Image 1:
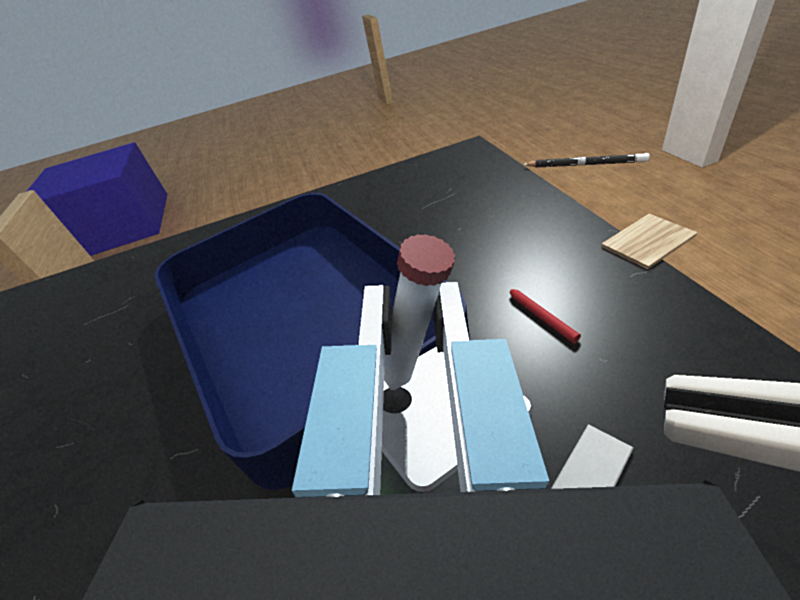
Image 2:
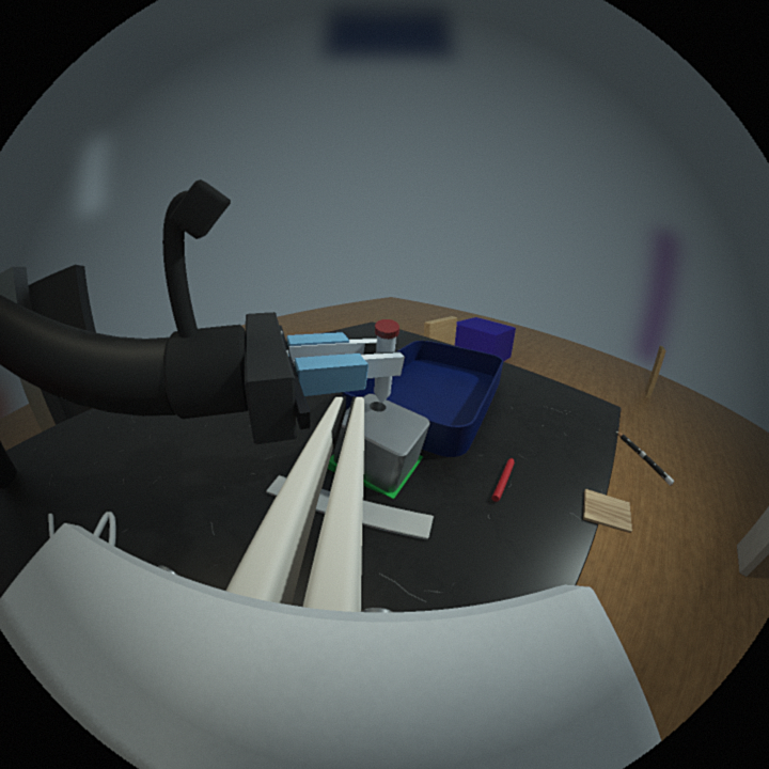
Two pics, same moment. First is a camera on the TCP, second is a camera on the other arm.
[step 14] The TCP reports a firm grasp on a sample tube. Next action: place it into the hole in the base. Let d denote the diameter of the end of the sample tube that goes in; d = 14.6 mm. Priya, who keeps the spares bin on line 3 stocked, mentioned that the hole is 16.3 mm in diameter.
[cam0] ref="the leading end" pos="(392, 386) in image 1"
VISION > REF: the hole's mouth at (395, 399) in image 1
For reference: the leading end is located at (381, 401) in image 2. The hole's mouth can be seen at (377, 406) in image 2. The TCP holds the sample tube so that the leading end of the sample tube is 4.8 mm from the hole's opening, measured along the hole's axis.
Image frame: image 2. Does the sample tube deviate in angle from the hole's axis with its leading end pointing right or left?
right

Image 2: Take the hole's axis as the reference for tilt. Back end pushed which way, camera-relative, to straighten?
Away from the camera.

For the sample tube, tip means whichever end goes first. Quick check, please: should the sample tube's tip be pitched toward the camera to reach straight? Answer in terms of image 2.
Yes

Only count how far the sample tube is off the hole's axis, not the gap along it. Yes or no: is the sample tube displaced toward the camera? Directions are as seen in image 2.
No
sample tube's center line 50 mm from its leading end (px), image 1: (409, 321)
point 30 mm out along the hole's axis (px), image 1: (391, 354)
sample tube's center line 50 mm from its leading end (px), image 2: (384, 361)
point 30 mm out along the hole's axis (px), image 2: (382, 379)
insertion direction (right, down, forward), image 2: [-0.14, 0.83, 0.53]
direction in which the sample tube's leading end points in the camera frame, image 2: [-0.05, 0.68, 0.73]
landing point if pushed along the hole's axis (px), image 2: (380, 405)
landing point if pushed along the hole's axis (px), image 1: (393, 393)

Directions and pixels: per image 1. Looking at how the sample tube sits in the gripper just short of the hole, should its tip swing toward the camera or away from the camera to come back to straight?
Its tip should swing 12° toward the camera.

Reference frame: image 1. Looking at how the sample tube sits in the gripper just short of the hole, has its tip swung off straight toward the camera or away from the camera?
Its tip has swung 12° away from the camera.

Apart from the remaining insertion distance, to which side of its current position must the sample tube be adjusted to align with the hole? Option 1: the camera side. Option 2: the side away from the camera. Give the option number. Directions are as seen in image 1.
1
